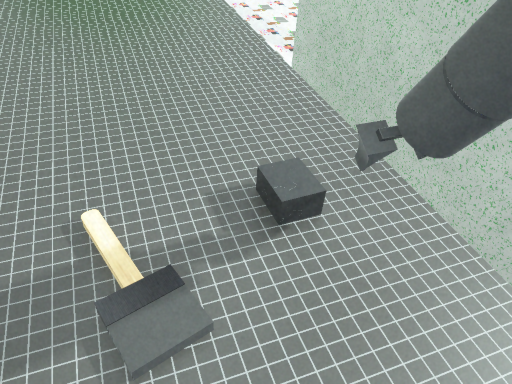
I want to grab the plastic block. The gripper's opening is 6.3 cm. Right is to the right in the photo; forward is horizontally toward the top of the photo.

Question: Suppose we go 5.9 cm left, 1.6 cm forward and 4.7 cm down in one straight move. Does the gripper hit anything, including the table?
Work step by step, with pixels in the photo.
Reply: Path of the gripper's tip: (388, 157) to (319, 181)
Height above the table: 7.9 cm to 3.3 cm
After 6.9 cm, a finger hits the plastic block at (300, 191).
Answer: Yes
